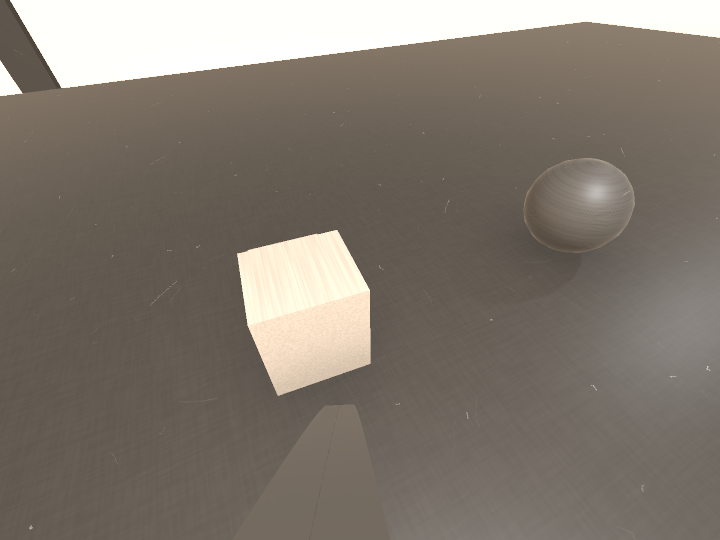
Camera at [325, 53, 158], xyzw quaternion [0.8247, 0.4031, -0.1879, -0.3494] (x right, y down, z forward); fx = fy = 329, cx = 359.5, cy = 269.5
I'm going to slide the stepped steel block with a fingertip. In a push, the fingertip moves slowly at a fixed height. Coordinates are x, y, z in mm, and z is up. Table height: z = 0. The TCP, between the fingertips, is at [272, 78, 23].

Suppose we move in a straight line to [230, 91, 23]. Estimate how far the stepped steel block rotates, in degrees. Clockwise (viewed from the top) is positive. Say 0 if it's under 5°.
0

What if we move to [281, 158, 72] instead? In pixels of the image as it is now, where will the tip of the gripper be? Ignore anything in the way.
[509, 256]

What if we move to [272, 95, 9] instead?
[371, 406]
